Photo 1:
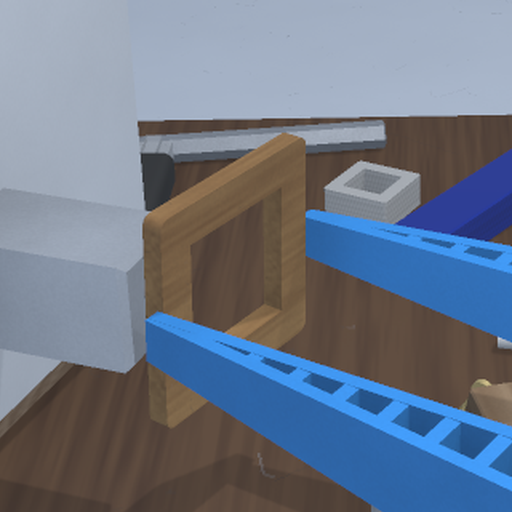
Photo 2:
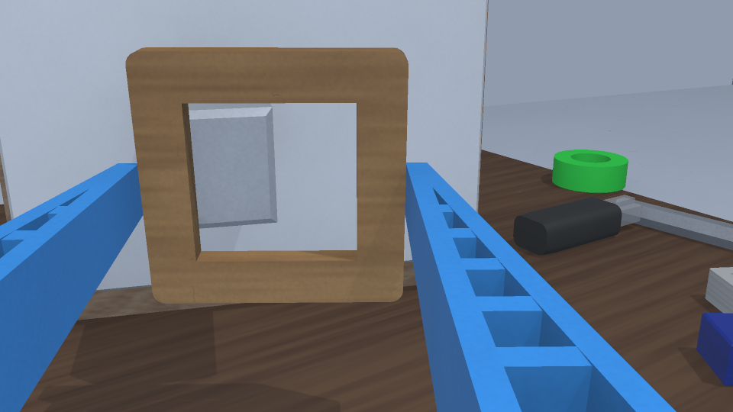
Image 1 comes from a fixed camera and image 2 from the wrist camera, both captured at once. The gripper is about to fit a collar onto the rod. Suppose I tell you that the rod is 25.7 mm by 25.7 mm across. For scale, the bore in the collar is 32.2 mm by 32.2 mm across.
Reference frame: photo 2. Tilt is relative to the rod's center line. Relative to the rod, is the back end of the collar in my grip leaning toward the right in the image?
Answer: No
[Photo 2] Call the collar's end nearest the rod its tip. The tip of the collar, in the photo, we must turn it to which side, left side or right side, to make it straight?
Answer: left
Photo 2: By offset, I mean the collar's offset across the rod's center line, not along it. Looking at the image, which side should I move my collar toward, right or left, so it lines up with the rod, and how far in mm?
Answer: Left, 11.7 mm
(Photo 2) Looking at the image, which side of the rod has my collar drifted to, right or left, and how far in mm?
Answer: Right, 11.7 mm
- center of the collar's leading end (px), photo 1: [220, 272]
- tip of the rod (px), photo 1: [155, 294]
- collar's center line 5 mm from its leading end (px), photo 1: [237, 279]
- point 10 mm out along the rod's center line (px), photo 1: [196, 301]
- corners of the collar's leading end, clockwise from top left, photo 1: [140, 216], [287, 128], [288, 321], [149, 424]
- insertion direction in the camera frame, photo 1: [-0.93, -0.11, 0.35]
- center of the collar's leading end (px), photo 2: [275, 177]
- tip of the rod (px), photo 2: [214, 171]
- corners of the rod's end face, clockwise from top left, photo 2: [153, 121], [265, 116], [270, 218], [163, 226]
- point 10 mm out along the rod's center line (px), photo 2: [215, 185]
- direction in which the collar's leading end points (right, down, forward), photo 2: [-0.02, -0.36, 0.93]
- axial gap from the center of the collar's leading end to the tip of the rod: 1.00 cm
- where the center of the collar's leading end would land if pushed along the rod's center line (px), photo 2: [270, 164]
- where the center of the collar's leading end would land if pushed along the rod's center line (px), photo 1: [180, 265]
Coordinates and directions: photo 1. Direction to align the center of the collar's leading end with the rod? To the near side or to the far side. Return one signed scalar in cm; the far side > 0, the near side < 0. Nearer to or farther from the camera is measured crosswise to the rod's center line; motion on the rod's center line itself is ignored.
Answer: -0.95
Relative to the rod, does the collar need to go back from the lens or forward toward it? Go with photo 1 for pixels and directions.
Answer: Forward toward the lens, 9.5 mm.
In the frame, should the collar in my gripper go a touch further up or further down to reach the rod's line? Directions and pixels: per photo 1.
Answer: down
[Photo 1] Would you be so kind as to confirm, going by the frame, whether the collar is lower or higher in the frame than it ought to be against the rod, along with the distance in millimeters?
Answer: Higher, 7.0 mm
